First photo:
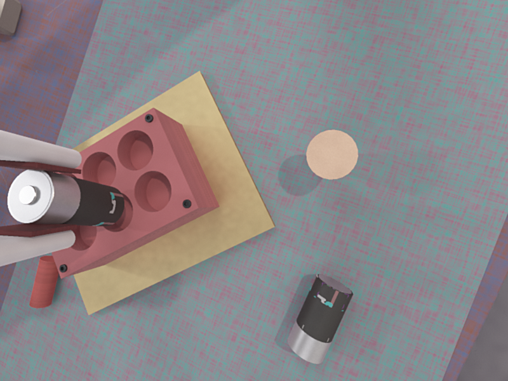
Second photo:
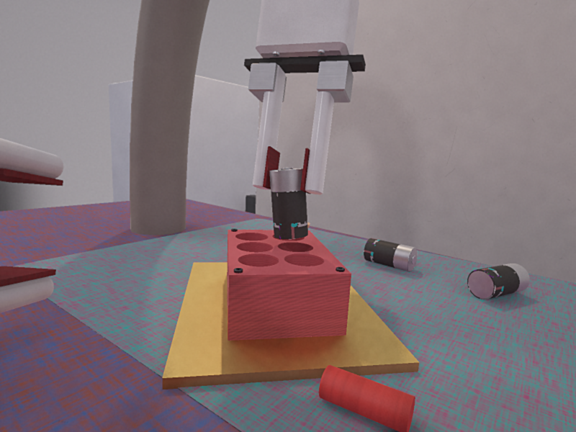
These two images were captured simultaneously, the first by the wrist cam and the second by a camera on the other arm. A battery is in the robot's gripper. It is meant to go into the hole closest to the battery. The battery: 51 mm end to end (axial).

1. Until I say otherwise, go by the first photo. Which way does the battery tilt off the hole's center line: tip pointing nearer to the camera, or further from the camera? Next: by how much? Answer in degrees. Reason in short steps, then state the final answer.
If it were straight, the battery would be seen about 40° from end-on
It's seen about 40° from end-on
Its back end leans 40 - 40 = 0°
Answer: 0 degrees
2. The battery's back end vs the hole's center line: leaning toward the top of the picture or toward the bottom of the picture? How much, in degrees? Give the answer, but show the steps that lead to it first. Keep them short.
Tip at [106, 206]
50 mm back along its center line: [29, 195]
If it were straight, that would be at [27, 208]
The difference has a component of 12.8 px toward the top of the picture
At about 2.15 px/mm, that's 12.8 / 2.15 = 6.0 mm
Its back end leans asin(6.0 / 50) = 7° that way, so its tip points toward the bottom of the picture
Answer: up, 7 degrees
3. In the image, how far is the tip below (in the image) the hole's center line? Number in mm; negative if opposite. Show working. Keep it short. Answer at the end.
Tip at [106, 206], hole at [115, 211]
Gap along the axis ≈ 8.1 mm
Pushed straight in, it lands at [115, 206]
Its miss has a component of 5.8 px toward the top of the picture
Scale that way ≈ 1.49 px/mm
Offset = 5.8 / 1.49 = 3.9 mm
Answer: -3.9
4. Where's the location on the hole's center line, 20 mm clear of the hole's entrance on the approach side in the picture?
[91, 213]
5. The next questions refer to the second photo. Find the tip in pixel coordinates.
[291, 235]
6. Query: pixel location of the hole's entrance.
[295, 246]
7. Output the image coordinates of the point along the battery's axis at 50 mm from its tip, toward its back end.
[287, 169]
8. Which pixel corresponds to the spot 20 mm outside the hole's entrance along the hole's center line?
[296, 221]
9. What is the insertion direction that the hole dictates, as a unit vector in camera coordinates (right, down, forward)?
[-0.05, 0.98, 0.19]
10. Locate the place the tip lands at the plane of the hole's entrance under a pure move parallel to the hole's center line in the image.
[290, 246]
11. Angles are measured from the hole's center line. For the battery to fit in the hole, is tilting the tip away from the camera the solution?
Yes
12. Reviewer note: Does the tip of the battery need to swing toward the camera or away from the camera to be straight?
The tip needs to swing 2° away from the camera.
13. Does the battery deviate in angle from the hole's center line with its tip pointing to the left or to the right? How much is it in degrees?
right, 7 degrees
